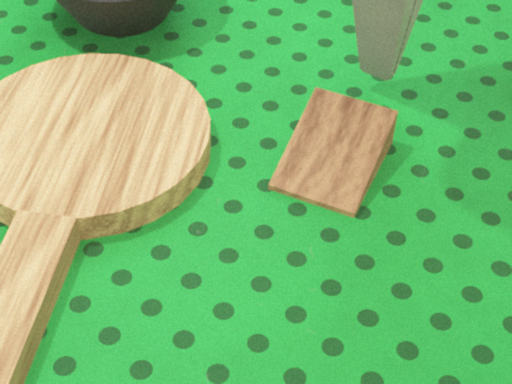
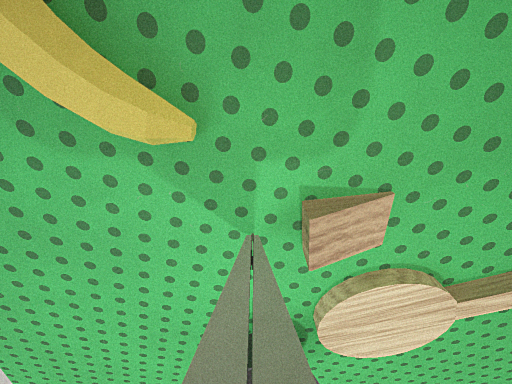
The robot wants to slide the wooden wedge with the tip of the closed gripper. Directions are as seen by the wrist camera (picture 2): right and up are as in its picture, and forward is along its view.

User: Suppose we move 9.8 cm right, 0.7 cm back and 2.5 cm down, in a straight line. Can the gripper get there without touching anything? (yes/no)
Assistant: no
